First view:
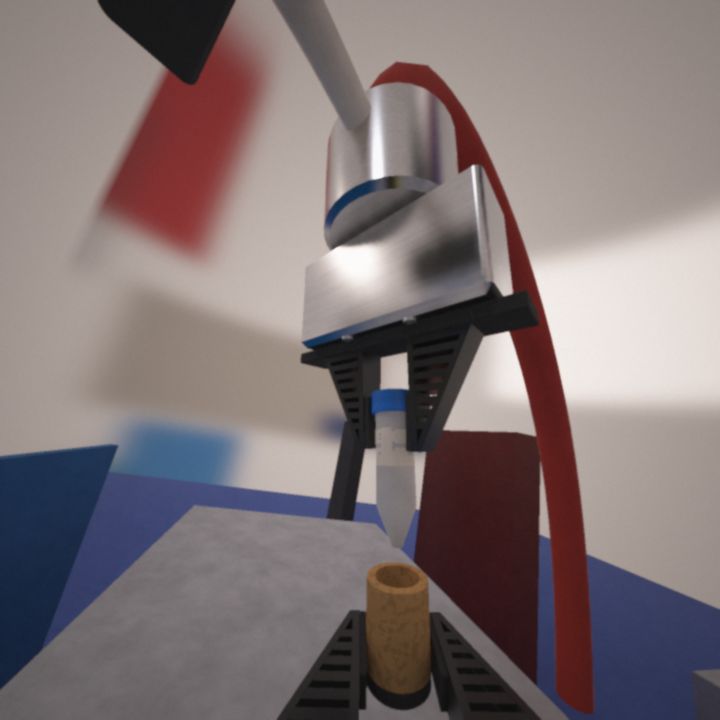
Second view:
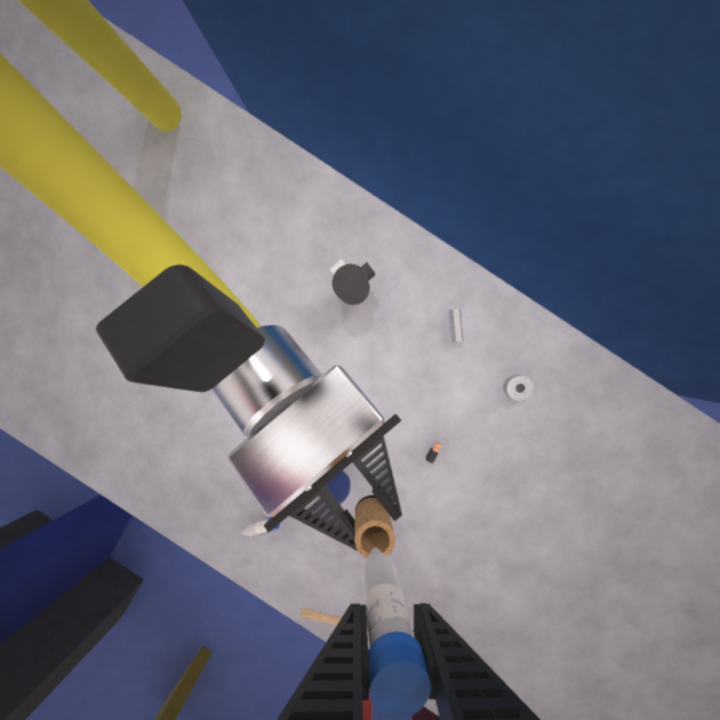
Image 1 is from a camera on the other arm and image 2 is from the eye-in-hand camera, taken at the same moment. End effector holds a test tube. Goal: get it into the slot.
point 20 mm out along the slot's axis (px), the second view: [378, 565]
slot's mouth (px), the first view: [397, 575]
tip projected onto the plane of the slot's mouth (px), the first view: [397, 577]
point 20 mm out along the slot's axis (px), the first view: [396, 519]
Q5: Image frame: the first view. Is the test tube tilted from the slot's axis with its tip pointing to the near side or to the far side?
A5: near side
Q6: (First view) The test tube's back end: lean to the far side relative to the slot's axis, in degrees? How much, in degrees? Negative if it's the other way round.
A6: 4
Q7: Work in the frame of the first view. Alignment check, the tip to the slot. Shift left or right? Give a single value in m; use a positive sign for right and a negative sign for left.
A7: -0.0001
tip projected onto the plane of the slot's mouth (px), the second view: [373, 538]
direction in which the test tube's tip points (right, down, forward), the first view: [-0.01, 0.96, -0.29]
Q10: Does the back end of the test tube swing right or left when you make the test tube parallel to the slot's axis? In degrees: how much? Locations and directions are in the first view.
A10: 1° right
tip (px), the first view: [397, 546]
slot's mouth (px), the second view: [375, 540]
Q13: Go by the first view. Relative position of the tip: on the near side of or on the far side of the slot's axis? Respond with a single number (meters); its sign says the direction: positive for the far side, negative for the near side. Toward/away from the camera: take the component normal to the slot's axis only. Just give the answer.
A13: -0.0014
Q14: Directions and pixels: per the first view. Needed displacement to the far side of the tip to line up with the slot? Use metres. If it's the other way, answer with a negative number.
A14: 0.0014
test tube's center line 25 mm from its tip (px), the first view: [395, 478]
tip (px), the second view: [375, 551]
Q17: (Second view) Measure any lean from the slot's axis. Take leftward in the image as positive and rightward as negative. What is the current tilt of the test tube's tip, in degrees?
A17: 3°
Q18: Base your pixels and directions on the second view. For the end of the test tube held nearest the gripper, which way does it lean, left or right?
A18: right
